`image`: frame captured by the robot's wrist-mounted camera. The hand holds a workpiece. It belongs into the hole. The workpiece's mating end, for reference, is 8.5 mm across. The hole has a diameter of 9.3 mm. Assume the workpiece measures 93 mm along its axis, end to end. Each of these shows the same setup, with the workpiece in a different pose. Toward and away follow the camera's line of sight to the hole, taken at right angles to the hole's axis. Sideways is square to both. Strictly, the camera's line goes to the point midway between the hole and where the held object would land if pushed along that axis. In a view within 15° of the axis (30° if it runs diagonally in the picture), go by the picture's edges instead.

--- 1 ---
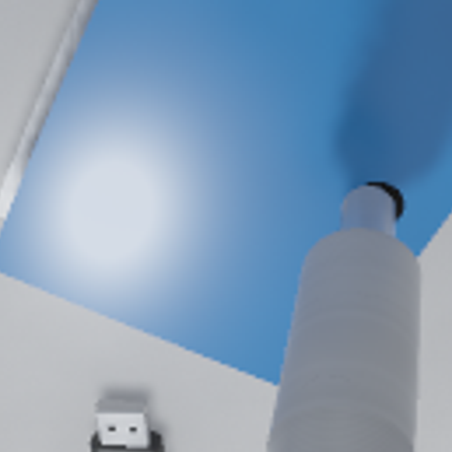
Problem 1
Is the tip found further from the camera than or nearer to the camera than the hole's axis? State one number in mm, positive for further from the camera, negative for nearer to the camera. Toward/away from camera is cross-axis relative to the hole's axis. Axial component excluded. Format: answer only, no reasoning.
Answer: -0.9
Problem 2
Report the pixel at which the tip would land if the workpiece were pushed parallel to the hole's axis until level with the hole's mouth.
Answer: [368, 203]

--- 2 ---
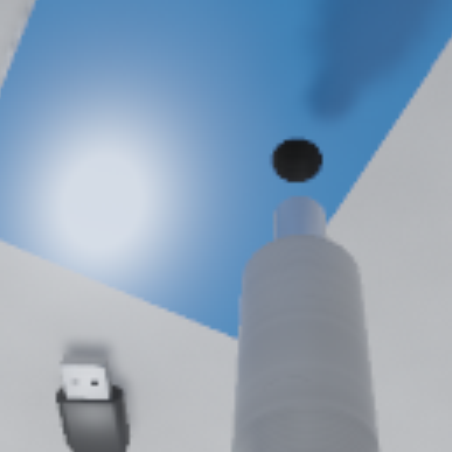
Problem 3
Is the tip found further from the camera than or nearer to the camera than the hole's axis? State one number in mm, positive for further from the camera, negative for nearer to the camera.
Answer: 0.0
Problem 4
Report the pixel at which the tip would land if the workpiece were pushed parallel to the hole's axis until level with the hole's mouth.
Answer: [297, 160]

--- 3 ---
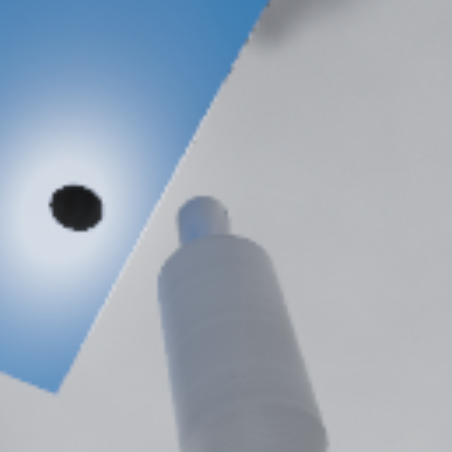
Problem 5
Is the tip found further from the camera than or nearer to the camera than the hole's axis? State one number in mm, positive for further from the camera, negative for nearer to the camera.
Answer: -5.1
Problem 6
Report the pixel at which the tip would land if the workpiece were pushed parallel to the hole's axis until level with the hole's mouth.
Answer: [201, 211]

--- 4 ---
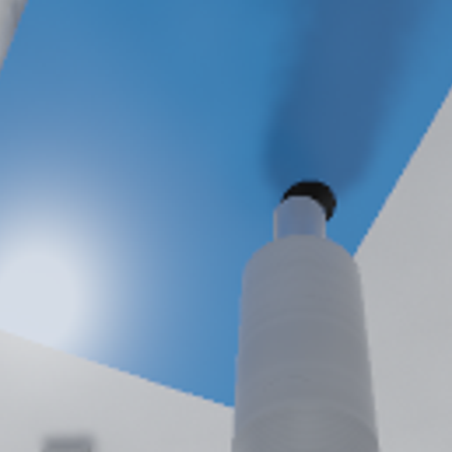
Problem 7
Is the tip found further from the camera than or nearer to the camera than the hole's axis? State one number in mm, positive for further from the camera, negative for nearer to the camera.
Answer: +0.7
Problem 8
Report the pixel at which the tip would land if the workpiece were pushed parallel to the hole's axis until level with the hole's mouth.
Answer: [298, 212]

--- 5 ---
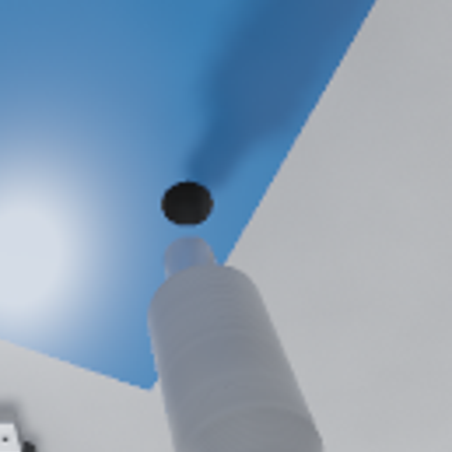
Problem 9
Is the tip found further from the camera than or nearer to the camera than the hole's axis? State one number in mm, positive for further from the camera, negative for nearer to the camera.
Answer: +2.4
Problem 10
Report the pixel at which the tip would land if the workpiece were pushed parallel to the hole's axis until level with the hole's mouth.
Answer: [186, 216]

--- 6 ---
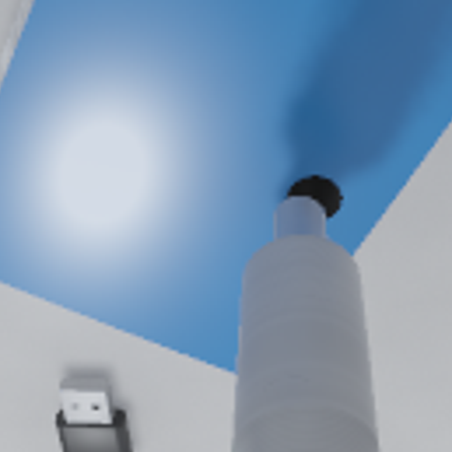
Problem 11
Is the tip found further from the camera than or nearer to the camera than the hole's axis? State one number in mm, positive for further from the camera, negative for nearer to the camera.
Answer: +1.4
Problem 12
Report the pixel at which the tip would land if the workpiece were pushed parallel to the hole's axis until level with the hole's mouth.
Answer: [298, 207]

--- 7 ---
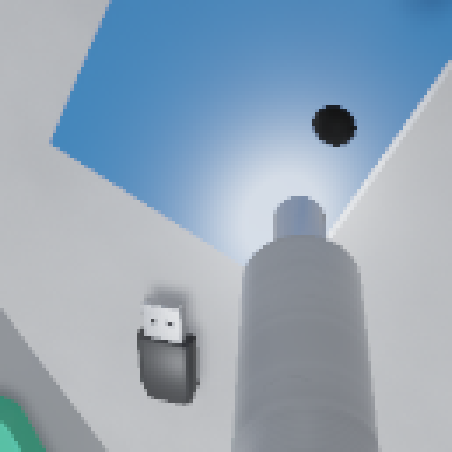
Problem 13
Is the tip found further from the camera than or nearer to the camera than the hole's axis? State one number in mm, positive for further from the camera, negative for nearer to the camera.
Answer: -3.1
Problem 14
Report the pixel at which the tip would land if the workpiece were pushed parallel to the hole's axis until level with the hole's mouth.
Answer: [350, 119]

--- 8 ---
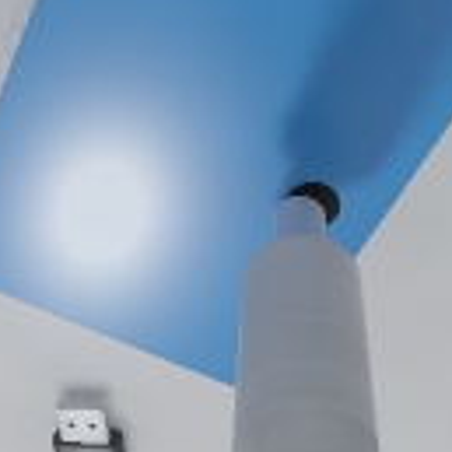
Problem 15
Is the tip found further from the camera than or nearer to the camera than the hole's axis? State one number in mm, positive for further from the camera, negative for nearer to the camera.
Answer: +0.6
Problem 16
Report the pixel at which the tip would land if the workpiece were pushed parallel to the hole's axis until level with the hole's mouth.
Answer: [298, 209]
